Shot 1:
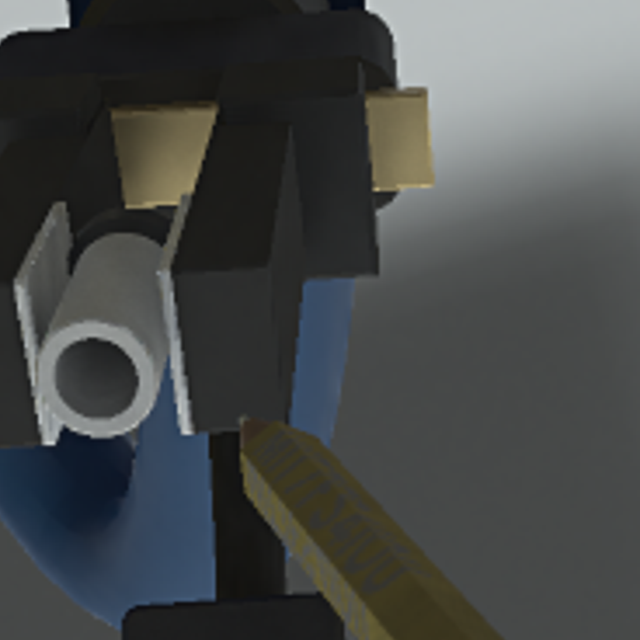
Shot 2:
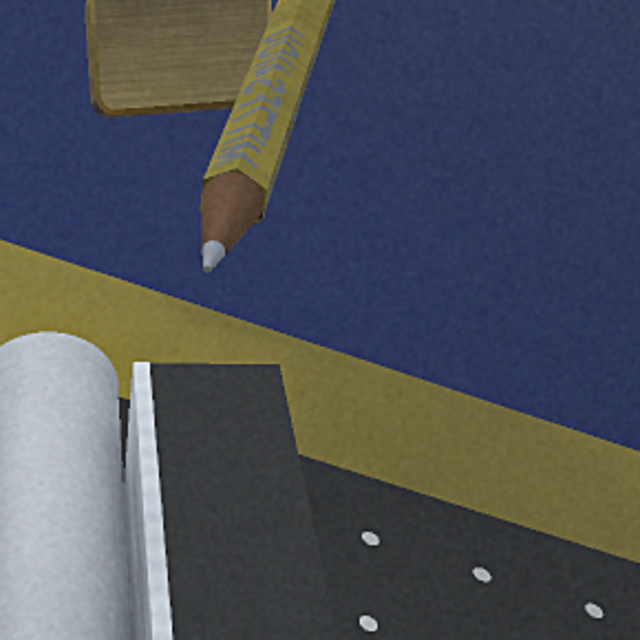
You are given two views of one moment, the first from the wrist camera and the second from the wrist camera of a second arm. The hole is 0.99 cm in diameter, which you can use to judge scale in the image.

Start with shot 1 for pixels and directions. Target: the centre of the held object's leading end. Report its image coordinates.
(243,420)
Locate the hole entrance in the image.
(96,379)
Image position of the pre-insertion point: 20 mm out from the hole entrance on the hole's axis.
(76,435)
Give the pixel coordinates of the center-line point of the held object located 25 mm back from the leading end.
(303,491)
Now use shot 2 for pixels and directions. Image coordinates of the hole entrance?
(48,384)
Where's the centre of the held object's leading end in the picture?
(207,269)
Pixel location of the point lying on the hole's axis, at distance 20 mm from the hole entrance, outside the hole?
(49,273)
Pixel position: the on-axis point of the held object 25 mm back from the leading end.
(244,167)
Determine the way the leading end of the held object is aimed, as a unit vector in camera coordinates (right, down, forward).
[-0.31, 0.64, -0.70]
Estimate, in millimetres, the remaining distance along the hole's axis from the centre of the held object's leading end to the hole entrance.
23 mm
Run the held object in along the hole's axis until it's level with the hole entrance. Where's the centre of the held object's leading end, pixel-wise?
(226,396)
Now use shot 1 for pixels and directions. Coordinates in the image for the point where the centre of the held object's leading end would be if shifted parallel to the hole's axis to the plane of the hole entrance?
(253,356)
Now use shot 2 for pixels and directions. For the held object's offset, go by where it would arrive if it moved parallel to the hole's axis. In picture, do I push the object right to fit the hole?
No
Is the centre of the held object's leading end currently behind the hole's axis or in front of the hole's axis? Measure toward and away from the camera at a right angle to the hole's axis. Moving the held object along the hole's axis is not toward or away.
behind
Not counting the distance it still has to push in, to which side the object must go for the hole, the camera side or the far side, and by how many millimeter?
To the camera side, 4 mm.
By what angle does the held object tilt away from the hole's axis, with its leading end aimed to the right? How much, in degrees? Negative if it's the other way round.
-17
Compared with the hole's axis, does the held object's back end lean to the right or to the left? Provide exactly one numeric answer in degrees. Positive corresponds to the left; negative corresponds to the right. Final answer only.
-17
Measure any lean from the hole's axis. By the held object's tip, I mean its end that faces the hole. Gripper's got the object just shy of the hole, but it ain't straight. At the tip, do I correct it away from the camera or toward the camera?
Away
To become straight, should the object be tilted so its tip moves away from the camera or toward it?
It should be tilted so its tip moves away from the camera.
